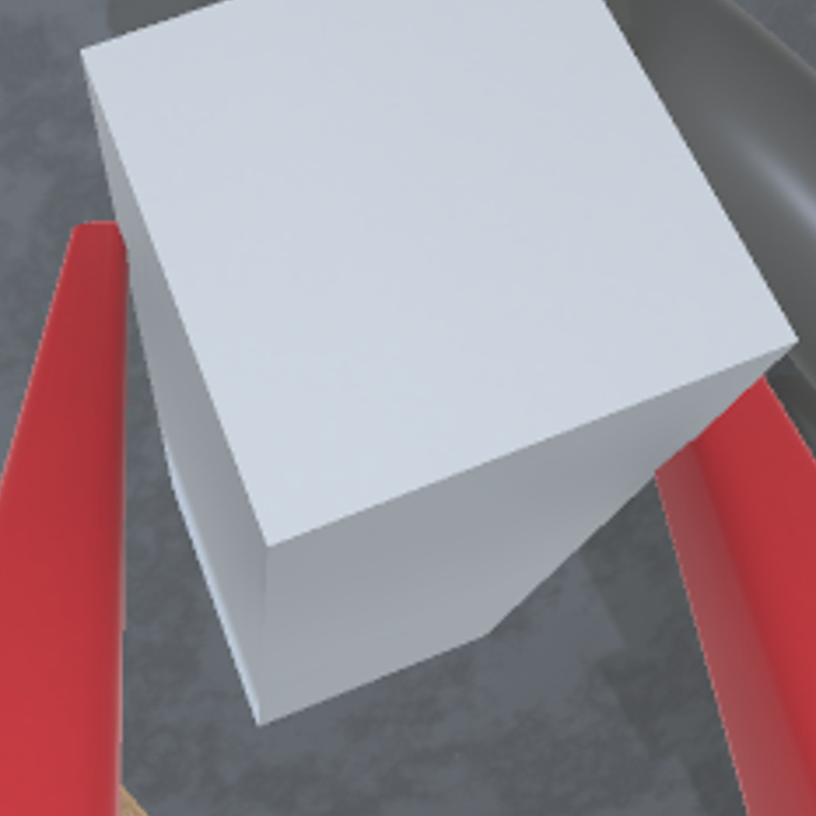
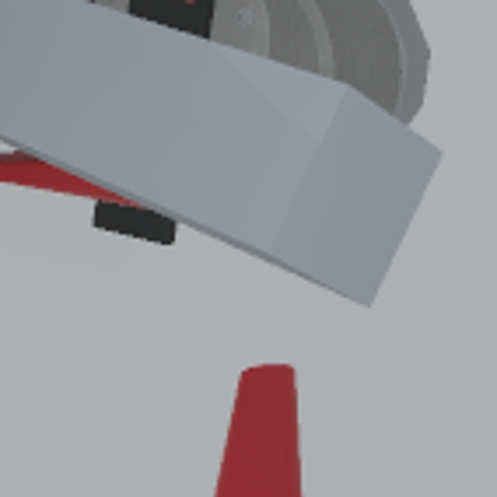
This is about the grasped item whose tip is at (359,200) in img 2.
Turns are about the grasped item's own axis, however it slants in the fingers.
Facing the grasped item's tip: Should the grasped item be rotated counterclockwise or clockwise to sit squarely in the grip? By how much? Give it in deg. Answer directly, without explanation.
counterclockwise, 19.7°
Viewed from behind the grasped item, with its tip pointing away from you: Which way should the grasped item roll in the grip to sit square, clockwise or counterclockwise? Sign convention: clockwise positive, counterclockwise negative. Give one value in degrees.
19.7
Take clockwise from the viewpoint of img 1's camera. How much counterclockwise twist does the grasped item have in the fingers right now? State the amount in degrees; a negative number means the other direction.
19.7
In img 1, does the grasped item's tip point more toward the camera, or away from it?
away
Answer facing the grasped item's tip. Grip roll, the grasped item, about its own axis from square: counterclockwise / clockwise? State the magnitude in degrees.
clockwise, 19.7°
